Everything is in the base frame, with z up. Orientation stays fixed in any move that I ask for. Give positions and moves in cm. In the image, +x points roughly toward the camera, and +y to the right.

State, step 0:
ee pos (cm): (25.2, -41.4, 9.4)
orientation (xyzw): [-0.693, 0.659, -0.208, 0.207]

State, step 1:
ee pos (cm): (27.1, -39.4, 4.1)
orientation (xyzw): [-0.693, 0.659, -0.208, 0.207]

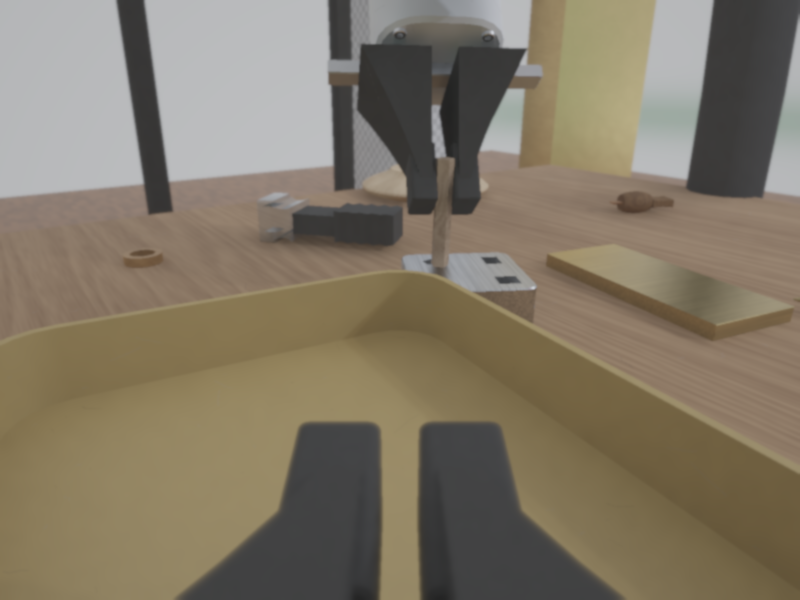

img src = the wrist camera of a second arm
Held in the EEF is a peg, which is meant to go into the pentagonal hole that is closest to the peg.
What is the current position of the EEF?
(27.1, -39.4, 4.1)
